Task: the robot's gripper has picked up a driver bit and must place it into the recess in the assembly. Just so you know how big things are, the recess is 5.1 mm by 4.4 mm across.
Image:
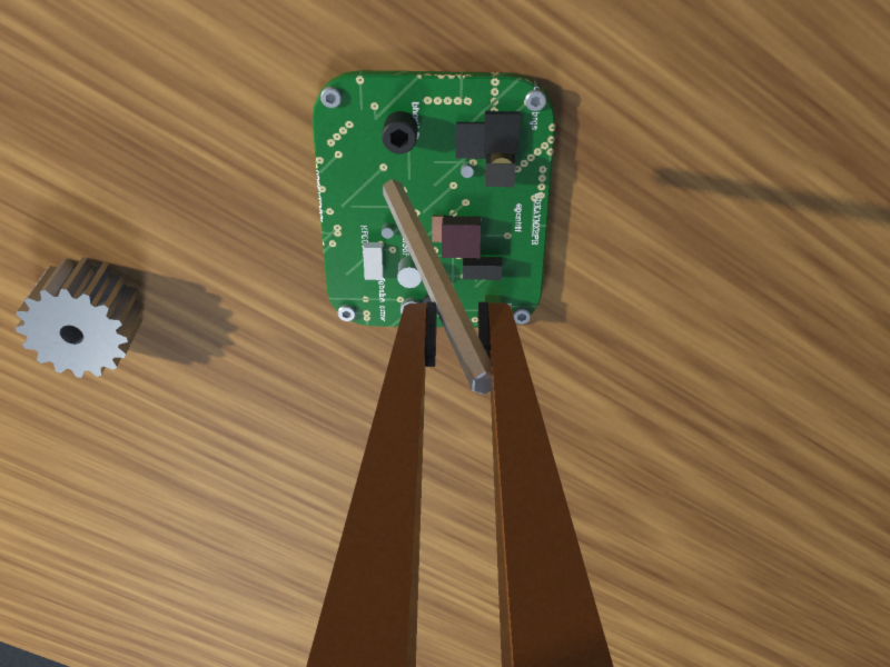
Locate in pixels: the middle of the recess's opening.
(399, 138)
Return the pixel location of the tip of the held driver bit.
(392, 188)
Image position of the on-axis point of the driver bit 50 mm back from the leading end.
(449, 308)
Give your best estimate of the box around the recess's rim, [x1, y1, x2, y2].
[390, 129, 408, 147]
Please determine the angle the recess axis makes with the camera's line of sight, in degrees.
24°
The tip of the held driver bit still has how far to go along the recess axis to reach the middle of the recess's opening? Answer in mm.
27.2 mm
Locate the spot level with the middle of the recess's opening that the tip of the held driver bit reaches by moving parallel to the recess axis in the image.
(399, 137)
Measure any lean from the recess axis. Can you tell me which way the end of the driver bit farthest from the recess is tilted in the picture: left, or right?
Right
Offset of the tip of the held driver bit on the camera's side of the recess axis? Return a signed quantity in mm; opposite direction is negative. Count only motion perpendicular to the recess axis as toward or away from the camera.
+0.2
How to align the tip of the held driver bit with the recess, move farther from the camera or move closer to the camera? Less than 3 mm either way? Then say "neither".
neither
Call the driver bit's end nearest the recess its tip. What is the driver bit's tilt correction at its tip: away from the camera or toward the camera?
The tip needs 3° toward the camera.
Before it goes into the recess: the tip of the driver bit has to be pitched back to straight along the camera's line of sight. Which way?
Toward the lens
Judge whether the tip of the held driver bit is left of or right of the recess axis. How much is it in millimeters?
Right, 0.1 mm
